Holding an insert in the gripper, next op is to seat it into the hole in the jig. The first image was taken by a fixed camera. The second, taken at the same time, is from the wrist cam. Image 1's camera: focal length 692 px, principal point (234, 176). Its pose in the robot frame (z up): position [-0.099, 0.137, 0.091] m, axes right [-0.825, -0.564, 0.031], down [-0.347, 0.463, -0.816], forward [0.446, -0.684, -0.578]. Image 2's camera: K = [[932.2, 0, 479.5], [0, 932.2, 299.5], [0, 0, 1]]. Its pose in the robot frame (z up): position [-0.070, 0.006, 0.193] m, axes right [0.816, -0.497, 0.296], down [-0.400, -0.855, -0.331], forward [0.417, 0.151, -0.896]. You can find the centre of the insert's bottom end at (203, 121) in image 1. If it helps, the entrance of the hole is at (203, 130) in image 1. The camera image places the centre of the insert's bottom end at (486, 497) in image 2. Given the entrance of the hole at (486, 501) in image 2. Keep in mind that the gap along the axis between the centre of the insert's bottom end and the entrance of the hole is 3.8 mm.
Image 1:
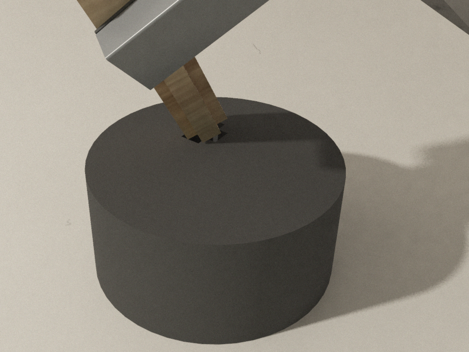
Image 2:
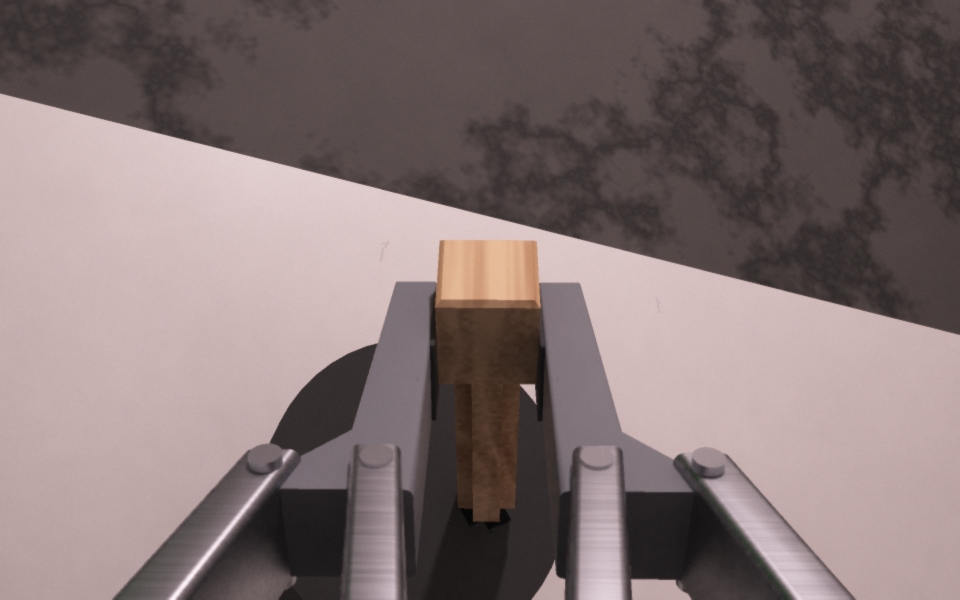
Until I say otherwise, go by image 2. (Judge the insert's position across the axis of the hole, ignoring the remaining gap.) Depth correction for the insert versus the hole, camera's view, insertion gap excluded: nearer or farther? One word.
farther
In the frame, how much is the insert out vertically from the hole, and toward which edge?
0.9 mm, toward the top edge
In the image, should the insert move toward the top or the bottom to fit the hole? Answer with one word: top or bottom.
bottom
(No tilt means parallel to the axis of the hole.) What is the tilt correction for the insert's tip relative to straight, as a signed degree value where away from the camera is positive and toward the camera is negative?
-3.2°
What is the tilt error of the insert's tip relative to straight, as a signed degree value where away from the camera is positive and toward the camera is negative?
+3.2°
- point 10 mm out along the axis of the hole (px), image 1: (203, 100)
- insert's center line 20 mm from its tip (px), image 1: (180, 81)
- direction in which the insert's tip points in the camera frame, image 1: [0.27, 0.46, 0.85]
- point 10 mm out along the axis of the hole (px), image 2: (500, 495)
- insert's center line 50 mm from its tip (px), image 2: (487, 344)
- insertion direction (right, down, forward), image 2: [-0.30, 0.33, 0.90]
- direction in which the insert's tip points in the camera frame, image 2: [0.00, 0.73, 0.68]
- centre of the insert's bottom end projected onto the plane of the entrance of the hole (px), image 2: (481, 499)
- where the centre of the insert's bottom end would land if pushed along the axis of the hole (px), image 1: (203, 132)
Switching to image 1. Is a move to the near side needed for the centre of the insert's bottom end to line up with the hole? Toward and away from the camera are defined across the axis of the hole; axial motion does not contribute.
no
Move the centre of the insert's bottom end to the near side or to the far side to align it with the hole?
far side
